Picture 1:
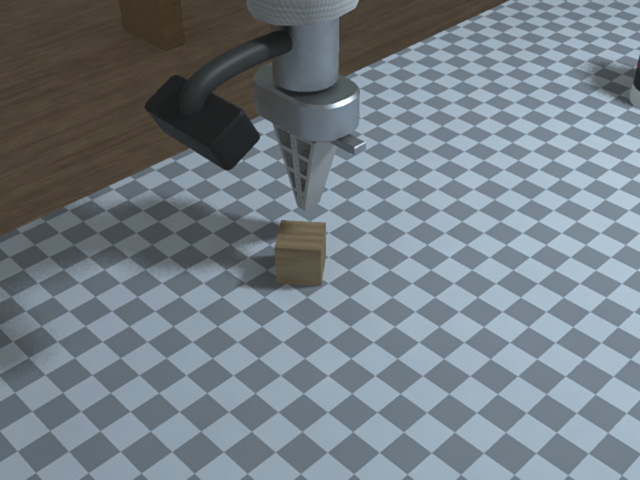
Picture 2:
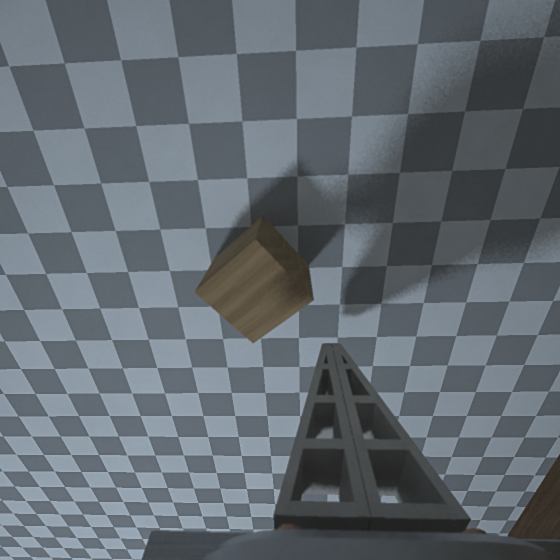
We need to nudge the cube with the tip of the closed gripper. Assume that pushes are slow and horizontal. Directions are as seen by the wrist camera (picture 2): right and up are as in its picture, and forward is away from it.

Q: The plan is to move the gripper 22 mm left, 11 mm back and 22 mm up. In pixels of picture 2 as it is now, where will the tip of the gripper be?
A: (276, 306)

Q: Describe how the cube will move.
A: It slides along with almost no turn.

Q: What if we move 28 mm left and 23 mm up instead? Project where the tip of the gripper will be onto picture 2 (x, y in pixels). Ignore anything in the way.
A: (264, 302)

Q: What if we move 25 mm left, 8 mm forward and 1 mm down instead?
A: (271, 353)

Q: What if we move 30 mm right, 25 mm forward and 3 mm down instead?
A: (381, 350)
